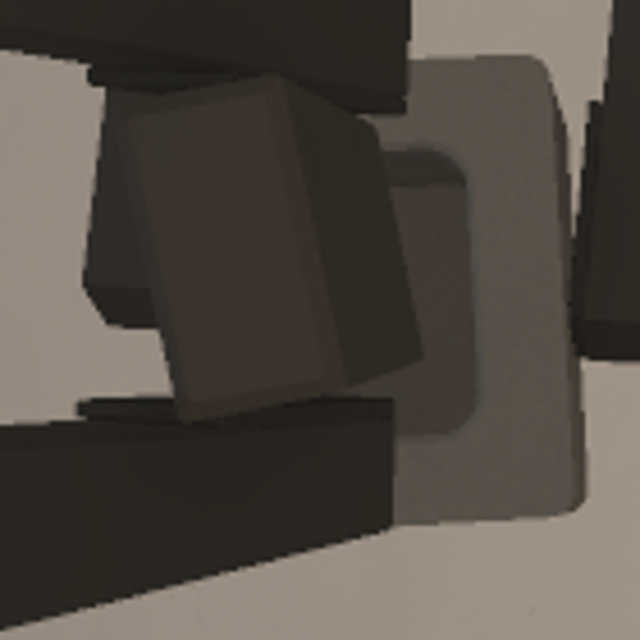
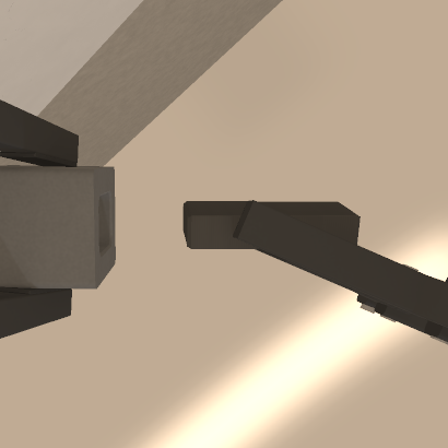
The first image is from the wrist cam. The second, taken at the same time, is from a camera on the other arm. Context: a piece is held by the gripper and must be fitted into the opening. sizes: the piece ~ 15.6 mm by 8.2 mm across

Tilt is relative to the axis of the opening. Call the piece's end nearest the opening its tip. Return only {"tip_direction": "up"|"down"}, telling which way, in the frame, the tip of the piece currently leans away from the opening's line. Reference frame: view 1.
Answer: {"tip_direction": "up"}
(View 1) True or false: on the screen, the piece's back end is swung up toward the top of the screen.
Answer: False
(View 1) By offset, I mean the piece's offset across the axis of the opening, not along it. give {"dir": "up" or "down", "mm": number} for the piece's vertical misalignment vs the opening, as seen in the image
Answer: {"dir": "up", "mm": 1.0}
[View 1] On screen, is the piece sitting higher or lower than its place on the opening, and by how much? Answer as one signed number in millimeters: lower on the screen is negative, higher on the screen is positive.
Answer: +1.0 mm
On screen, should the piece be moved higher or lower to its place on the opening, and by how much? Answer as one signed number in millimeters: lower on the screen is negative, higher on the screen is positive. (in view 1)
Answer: -1.0 mm
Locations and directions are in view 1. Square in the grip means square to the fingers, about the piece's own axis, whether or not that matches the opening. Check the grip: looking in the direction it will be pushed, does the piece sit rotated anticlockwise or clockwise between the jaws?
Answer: It sits rotated anticlockwise between the jaws.
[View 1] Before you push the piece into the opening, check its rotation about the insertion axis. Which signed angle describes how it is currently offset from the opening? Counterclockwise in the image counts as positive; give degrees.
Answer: +8°
